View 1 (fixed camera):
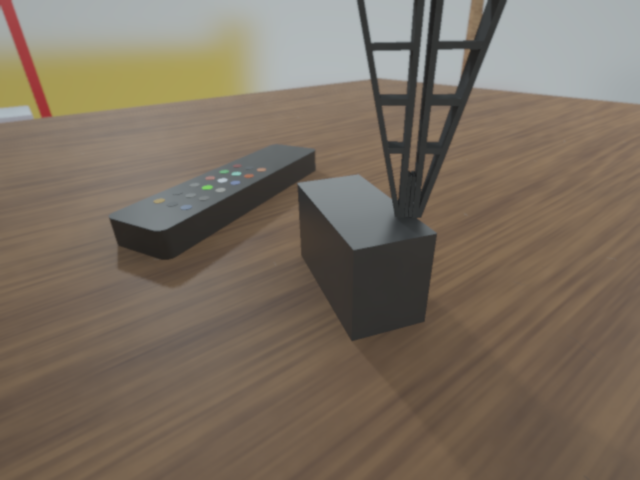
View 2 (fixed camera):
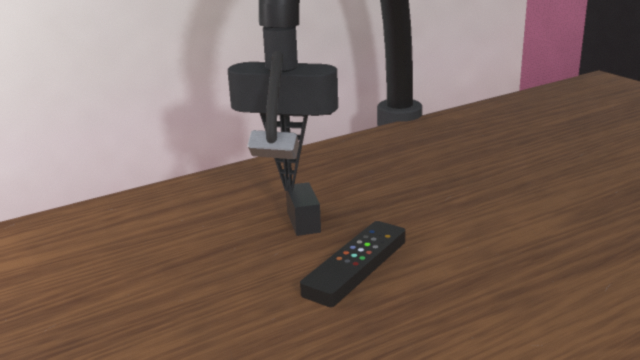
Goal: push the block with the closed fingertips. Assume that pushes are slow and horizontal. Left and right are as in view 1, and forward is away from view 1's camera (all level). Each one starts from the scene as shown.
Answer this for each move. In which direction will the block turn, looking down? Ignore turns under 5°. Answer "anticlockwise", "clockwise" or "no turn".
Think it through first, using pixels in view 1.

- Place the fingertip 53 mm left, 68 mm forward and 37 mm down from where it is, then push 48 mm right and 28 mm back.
Center of mass: (355, 246)
Path: (297, 223) to (378, 243)
Looking along the push, its line passes 32 mm left of the center of mass.
Pushing on the left turns it clockwise.
Answer: clockwise

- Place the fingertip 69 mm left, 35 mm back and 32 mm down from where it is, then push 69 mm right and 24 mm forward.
Center of mass: (355, 246)
Path: (240, 331) to (407, 291)
Looking along the push, its line passes 30 mm right of the center of mass.
Pushing on the right turns it counterclockwise.
Answer: anticlockwise

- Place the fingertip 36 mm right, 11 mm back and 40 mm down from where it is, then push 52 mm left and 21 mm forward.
Center of mass: (355, 246)
Path: (485, 302) to (364, 277)
The line of the push goes through the center of mass.
The fingertip meets that side 41° from head-on, so it slides along it, and the force ends up left of the center of mass.
That turns it clockwise.
Answer: clockwise
